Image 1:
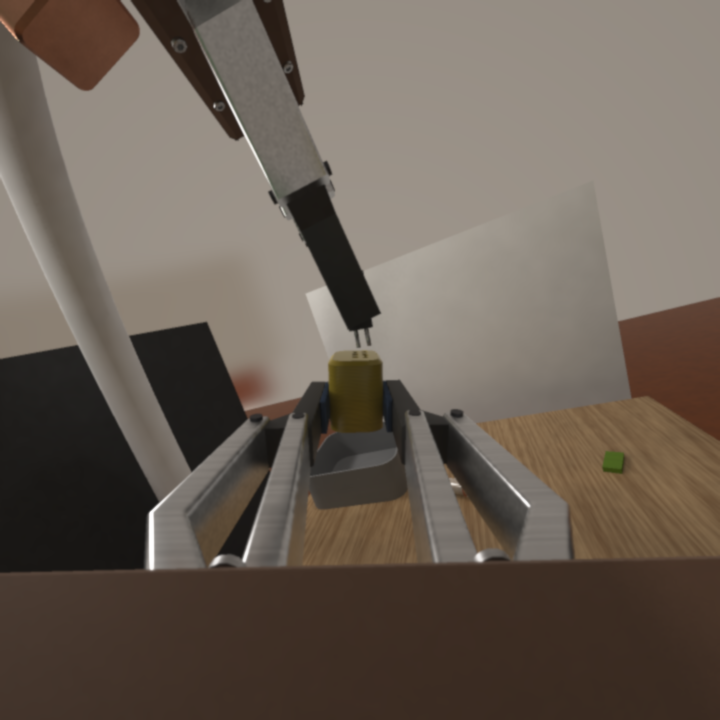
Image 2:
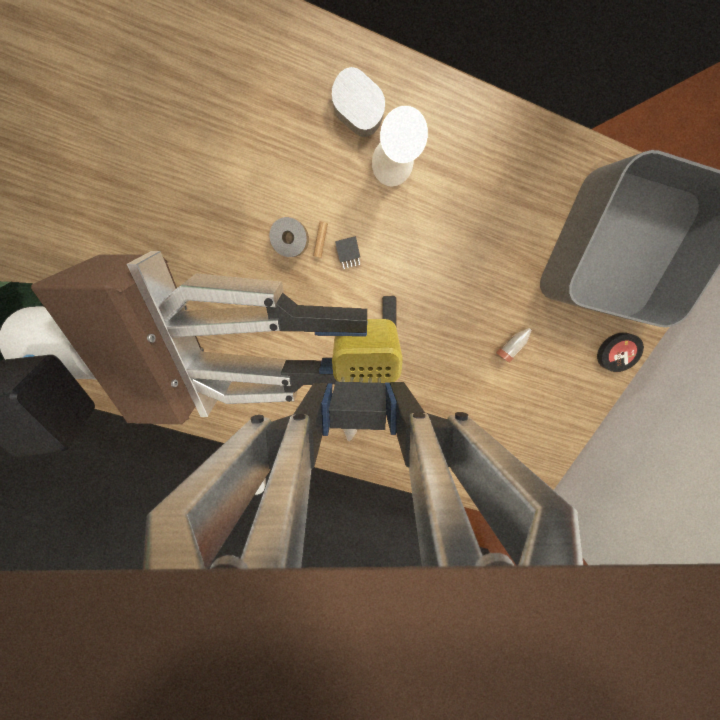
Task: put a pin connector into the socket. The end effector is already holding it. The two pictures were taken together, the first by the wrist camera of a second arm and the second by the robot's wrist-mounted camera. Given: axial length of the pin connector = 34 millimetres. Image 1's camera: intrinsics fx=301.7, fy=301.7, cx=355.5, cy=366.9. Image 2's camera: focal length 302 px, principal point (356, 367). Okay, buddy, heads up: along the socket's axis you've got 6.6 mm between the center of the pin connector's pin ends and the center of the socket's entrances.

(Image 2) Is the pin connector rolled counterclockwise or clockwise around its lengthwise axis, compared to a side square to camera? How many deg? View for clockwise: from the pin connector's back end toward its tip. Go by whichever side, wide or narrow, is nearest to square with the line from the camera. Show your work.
Across its tip, its midline runs from (341, 382) to (380, 383)
Square to the camera, that would run from (341, 380) to (380, 384)
So it's rolled about 5° counterclockwise
So: counterclockwise, 5°

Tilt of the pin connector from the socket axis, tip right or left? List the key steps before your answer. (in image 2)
Tip at (361, 382)
30 mm back along its center line: (357, 415)
If it were straight, that would be at (362, 423)
The difference has a component of 3.7 px left
At about 2.08 px/mm, that's 3.7 / 2.08 = 1.8 mm
Its back end leans asin(1.8 / 30) = 3° that way, so its tip points right
So: right

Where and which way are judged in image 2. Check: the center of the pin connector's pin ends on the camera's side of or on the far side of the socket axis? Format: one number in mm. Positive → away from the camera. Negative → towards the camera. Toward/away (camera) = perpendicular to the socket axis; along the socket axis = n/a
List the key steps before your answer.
Image 2: tip at (361, 382), socket at (370, 372)
Image 1: tip at (363, 342), socket at (360, 354)
Let g be the gap along the axis, d the offset away from image 2's camera, and s the offset to the right in image 2
s ≈ -5.4 mm
In image 2 it looks 5.2 mm out along the axis: 0.63 g + 0.78 d + 0.02 s = 5.2
In image 1 it looks 5.7 mm out along the axis: 0.99 g + 0.01 d + 0.14 s = 5.7
Solving: g = 6.5 mm, d = 1.6 mm
So: 1.6

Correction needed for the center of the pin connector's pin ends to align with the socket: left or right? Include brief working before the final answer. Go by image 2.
Tip at (361, 382), socket at (370, 372)
Gap along the axis ≈ 6.6 mm
Pushed straight in, it lands at (360, 375)
Its miss has a component of 9.4 px left
Scale that way ≈ 1.73 px/mm
Offset = 9.4 / 1.73 = 5.4 mm
So: right

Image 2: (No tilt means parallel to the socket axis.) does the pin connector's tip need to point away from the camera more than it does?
no

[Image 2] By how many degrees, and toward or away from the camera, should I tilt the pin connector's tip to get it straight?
10 degrees, toward the camera.

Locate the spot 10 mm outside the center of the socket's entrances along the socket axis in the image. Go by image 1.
(359, 335)

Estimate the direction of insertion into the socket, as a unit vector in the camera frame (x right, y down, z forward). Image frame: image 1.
[0.02, 0.98, 0.19]

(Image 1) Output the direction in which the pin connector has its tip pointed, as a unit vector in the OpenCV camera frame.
[0.18, 0.95, 0.25]

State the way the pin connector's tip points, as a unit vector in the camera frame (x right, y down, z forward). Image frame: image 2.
[0.07, -0.48, 0.88]

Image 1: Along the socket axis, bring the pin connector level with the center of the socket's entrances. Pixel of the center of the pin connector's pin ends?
(363, 355)

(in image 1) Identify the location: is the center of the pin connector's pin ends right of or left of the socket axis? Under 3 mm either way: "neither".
neither

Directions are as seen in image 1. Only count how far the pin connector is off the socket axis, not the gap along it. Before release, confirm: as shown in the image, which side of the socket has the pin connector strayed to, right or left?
Right

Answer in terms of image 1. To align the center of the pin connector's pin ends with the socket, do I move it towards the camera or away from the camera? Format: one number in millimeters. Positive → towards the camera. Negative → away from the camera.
-5.3
